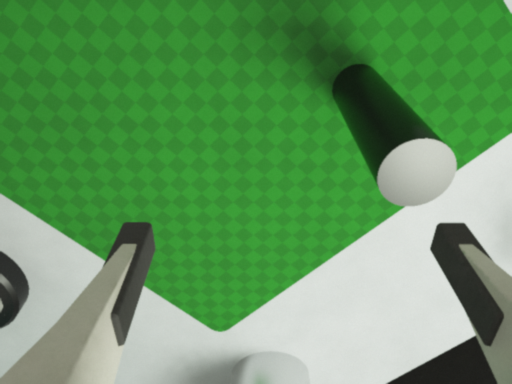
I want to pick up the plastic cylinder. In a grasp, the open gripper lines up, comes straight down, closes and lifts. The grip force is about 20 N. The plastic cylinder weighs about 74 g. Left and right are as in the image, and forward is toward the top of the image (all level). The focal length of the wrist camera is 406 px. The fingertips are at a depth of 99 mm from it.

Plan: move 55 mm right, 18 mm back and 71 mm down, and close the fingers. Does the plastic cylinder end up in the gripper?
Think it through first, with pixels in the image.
Open fingertips: [328, 165] and [491, 165]
Their height above the table: 103 mm
Way in: clear.
The fingers overlap it by 9 mm from their tips.
Width at the pads: 30 mm
Once gripped, the pads press on it head-on.
Weight: about 74 g
Center of mass: [379, 121], 1 mm horizontally from the middle of where it's gripped
The pads can hold that.
Answer: Yes.
